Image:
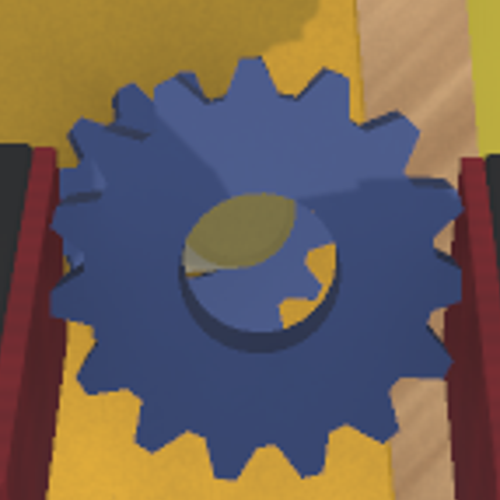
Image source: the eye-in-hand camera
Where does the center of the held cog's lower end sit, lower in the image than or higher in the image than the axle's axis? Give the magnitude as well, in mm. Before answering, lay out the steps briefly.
Leading end at (259, 257), axle at (237, 206)
Gap along the axis ≈ 15.7 mm
Pushed straight on, it lands at (235, 260)
Its miss has a component of 53.3 px toward the bottom of the picture
Scale that way ≈ 10.91 px/mm
Offset = 53.3 / 10.91 = 4.9 mm
Answer: Lower, 4.9 mm
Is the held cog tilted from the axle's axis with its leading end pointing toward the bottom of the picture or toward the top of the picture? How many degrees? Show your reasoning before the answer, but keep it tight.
Leading end at (259, 257)
10 mm back along its center line: (259, 272)
If it were straight, that would be at (278, 255)
The difference has a component of 17.3 px toward the bottom of the picture
At about 12.69 px/mm, that's 17.3 / 12.69 = 1.4 mm
Its rear end leans asin(1.4 / 10) = 8° that way, so its leading end points toward the top of the picture
Answer: Up, 8°
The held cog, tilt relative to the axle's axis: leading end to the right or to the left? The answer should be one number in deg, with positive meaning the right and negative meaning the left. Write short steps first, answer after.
Leading end at (259, 257)
10 mm back along its center line: (259, 272)
If it were straight, that would be at (278, 255)
The difference has a component of 17.8 px to the left
At about 12.56 px/mm, that's 17.8 / 12.56 = 1.4 mm
Its rear end leans asin(1.4 / 10) = 8° that way, so its leading end points to the right
Answer: 8
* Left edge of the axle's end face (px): (187, 206)
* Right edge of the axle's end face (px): (286, 207)
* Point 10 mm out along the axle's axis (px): (252, 202)
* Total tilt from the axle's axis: 11°
